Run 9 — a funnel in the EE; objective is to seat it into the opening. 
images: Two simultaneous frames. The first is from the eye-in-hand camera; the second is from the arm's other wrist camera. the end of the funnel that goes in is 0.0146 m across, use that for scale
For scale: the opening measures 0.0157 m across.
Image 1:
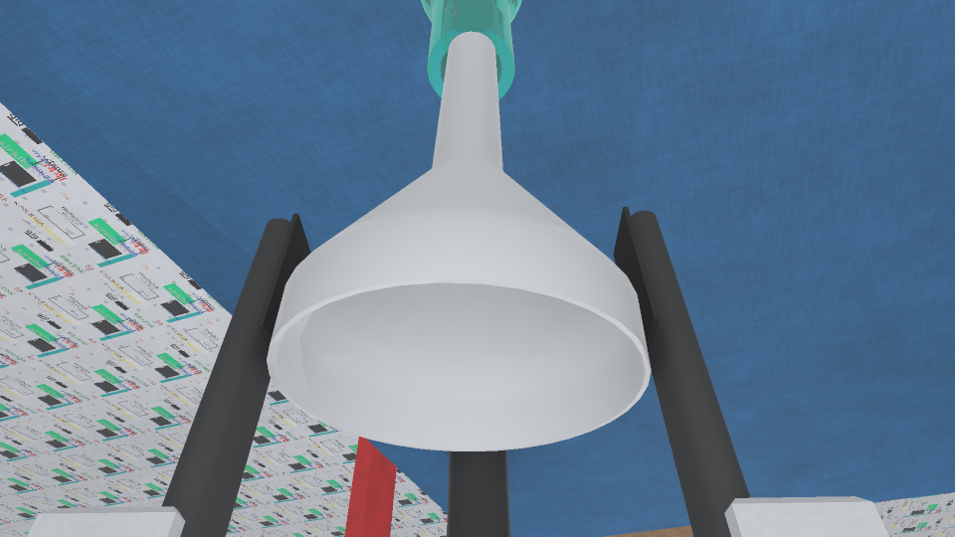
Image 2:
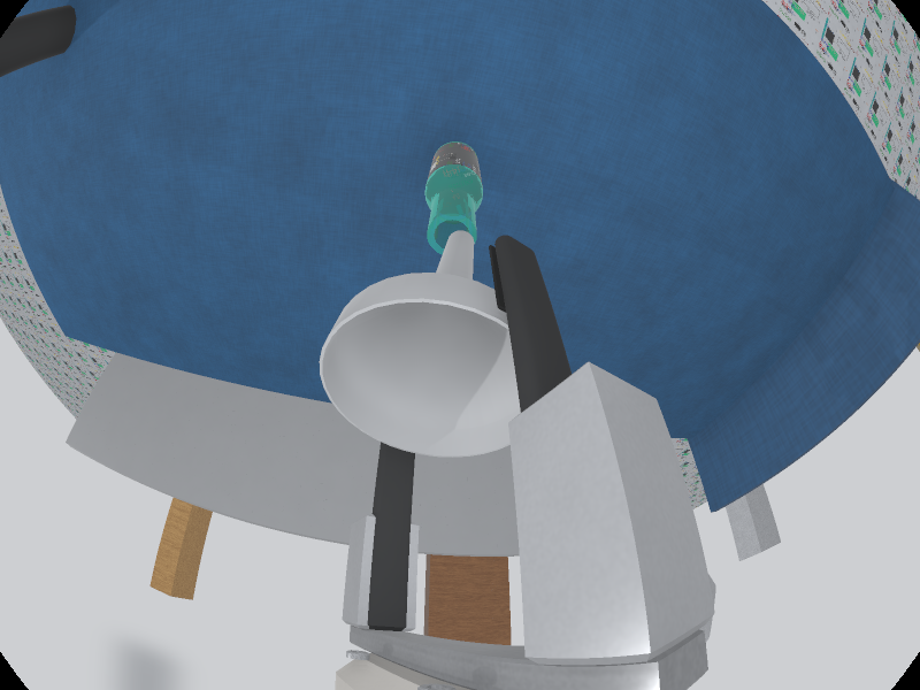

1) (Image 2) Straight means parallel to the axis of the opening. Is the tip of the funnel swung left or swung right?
It's swung right.

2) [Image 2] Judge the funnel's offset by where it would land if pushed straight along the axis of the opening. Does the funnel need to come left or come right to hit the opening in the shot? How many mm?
Left, 4.1 mm

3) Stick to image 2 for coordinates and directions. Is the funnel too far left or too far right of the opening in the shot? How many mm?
Right, 4.1 mm

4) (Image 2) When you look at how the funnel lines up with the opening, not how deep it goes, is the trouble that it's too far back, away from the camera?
Yes

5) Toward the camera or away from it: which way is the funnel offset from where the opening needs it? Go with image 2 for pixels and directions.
Away

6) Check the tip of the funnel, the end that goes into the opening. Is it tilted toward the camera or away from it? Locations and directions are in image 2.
Away from it
